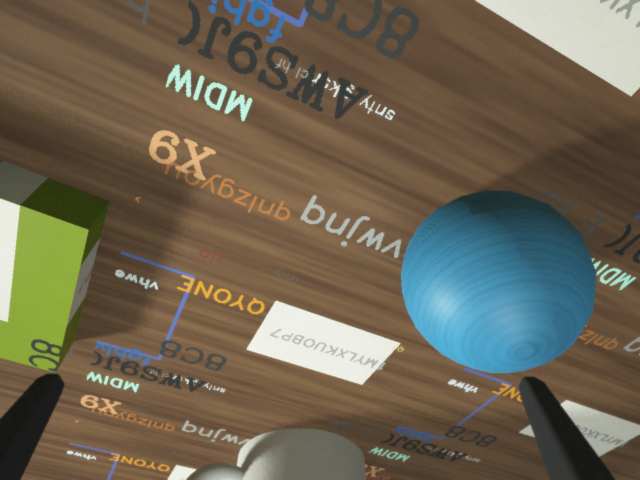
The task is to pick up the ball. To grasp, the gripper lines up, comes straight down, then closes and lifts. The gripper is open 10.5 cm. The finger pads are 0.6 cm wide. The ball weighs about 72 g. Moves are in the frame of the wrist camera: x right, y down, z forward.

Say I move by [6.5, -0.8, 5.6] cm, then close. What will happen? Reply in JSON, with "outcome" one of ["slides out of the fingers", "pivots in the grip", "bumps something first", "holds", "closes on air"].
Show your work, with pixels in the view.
Open fingertips: [335, 307] and [630, 309]
Their height above the table: 3.3 cm
Way in: clear.
The fingers overlap it by 2.6 cm from their tips.
Width at the pads: 5.7 cm
Once gripped, the pads press on it about 20° from head-on.
Weight: about 72 g
Center of mass: [491, 279], 1.1 cm horizontally from the middle of where it's gripped
The pads can hold that.
Answer: {"outcome": "holds"}

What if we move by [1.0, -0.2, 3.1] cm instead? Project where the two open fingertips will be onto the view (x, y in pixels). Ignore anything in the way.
[155, 341] and [504, 343]

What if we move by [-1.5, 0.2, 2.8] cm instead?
[66, 356] and [423, 358]

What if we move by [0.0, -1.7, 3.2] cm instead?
[124, 288] and [471, 290]

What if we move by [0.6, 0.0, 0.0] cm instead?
[87, 379] and [545, 382]

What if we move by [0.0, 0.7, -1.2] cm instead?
[25, 433] and [548, 437]

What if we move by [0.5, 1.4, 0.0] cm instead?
[81, 441] and [540, 444]
